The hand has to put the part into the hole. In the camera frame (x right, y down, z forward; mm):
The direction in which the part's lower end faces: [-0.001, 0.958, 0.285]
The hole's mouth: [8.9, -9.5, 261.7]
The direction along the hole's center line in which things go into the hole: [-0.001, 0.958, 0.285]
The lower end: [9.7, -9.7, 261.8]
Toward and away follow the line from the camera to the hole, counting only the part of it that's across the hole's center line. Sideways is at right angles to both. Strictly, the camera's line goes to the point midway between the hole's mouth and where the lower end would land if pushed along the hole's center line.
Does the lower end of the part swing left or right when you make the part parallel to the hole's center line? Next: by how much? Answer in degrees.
0.0°
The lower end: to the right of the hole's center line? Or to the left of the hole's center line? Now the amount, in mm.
1 mm right
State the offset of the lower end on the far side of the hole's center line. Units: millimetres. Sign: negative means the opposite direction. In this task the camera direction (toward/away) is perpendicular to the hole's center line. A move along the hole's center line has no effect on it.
0
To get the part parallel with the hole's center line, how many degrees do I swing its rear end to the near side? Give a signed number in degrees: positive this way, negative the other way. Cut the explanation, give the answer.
0.0
